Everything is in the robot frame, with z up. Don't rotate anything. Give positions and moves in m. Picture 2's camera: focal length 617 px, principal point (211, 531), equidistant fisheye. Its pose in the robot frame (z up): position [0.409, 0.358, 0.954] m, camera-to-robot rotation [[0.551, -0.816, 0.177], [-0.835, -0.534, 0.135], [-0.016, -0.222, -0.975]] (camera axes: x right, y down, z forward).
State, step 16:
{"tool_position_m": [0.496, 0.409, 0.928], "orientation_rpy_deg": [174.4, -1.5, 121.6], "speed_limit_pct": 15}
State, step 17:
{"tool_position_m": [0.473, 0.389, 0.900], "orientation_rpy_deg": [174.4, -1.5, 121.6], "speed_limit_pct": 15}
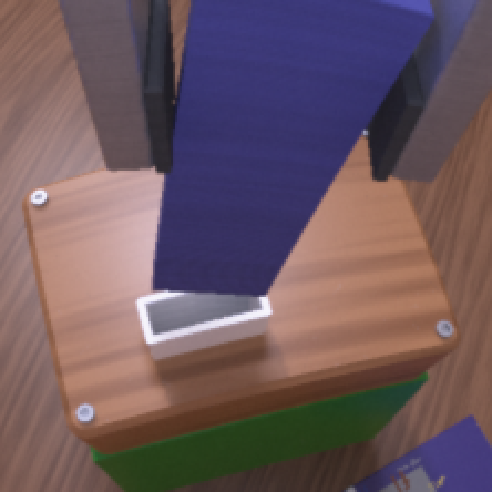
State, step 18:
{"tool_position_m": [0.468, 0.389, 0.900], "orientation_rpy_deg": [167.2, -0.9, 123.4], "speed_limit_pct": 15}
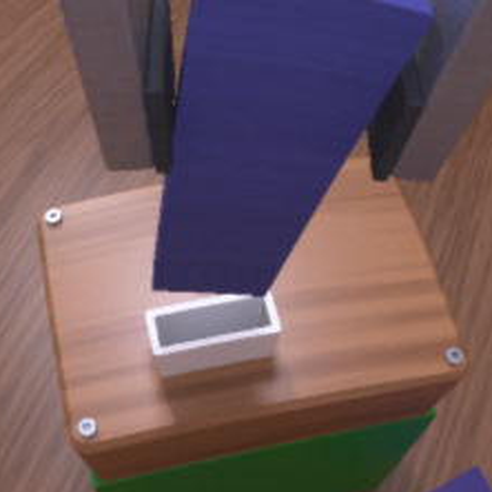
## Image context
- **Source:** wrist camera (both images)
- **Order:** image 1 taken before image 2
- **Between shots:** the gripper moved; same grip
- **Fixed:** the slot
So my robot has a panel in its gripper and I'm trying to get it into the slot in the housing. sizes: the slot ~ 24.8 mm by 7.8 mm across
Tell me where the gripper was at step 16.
[0.496, 0.409, 0.928]
